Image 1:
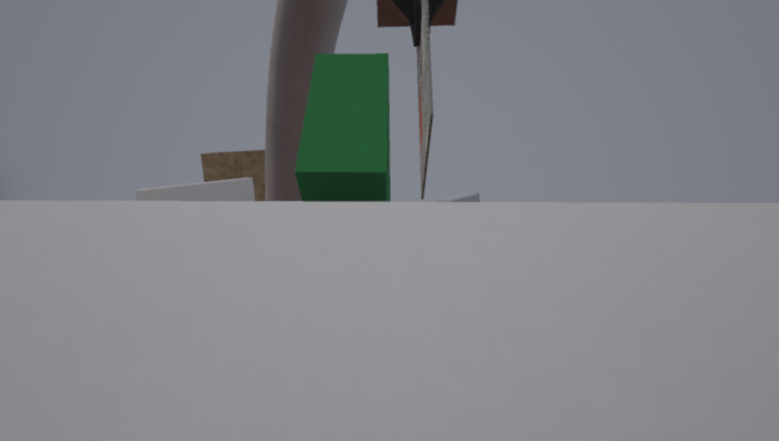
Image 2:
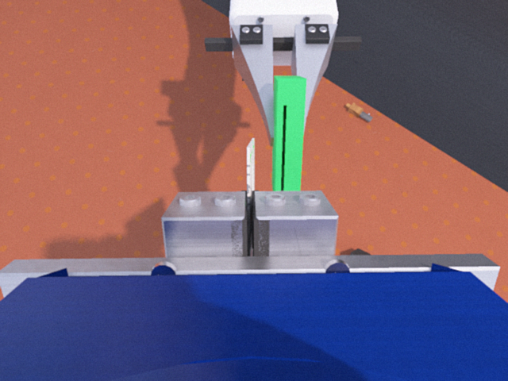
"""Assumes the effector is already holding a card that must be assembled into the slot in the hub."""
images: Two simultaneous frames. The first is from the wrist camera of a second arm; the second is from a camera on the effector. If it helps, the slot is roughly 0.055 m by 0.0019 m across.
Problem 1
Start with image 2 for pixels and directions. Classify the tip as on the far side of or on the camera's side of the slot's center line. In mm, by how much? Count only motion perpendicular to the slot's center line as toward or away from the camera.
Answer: 13 mm to the far side
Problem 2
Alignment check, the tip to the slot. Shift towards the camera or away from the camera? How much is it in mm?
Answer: 13 mm towards
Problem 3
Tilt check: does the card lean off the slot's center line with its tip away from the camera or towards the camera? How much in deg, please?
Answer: 11 deg away
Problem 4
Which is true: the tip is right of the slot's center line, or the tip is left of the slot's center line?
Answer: left
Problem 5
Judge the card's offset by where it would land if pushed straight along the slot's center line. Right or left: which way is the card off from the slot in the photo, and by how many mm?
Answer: Left, 19 mm
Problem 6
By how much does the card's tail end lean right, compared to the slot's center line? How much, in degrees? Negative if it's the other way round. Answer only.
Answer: 1
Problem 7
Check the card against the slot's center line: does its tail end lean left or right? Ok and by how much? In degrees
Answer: 1 deg right
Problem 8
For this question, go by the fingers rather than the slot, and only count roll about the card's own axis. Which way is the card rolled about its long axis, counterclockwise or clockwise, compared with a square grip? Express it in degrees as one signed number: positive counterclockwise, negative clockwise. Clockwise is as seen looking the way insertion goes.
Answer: 0
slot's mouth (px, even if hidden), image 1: x=372, y=173
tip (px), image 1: x=426, y=163
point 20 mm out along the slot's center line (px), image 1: x=374, y=128
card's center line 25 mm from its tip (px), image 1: x=424, y=106
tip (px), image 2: x=253, y=186
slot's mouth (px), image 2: x=283, y=152
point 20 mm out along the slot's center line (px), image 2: x=286, y=162
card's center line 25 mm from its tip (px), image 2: x=252, y=196
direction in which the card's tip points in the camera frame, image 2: [0.01, -0.20, 0.98]
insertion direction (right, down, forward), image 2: [0.02, -0.38, 0.92]
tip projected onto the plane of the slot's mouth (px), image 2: x=254, y=175
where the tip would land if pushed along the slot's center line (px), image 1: x=428, y=204
